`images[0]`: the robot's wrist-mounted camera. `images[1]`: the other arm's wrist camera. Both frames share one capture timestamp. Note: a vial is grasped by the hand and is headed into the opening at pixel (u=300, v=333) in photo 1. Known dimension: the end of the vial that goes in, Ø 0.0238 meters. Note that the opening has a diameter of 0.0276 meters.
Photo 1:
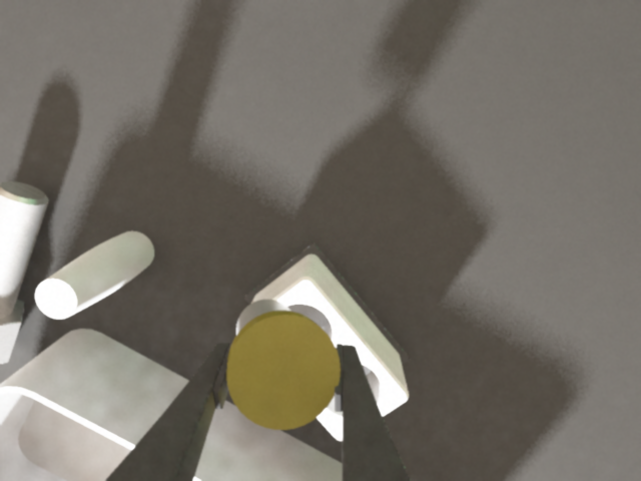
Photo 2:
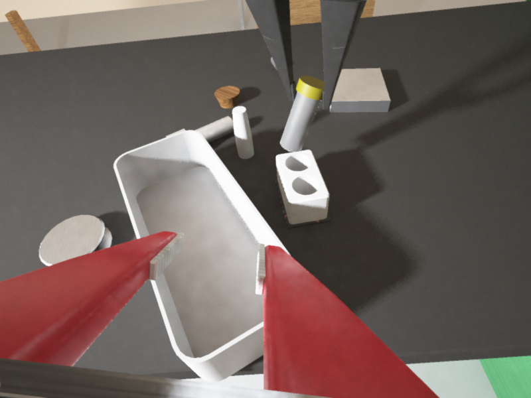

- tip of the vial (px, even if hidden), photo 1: [266, 328]
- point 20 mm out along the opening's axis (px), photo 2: [297, 147]
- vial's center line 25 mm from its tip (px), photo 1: [271, 339]
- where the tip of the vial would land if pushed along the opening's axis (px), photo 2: [290, 155]

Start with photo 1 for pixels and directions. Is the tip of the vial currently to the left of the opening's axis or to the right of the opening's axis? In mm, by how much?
14.1 mm left

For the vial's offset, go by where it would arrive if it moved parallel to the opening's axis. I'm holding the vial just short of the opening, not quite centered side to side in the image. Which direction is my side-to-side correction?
Rightward.
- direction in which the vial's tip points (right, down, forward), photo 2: [-0.26, 0.73, 0.63]
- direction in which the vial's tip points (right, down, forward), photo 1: [-0.17, 0.04, 0.98]

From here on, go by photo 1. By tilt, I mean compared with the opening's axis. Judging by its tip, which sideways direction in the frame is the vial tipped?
Left

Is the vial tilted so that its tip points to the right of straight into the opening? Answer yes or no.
no
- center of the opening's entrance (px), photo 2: [297, 162]
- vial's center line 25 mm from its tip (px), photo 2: [298, 125]

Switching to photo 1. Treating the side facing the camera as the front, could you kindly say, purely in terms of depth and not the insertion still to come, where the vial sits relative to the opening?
In front of it

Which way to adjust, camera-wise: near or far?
Far.
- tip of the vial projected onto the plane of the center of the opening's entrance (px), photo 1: [271, 316]

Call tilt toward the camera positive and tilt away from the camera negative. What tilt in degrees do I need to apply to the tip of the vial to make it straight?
+19°

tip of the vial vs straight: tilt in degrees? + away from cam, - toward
+19°
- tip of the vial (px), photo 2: [290, 146]
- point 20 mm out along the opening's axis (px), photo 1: [295, 356]
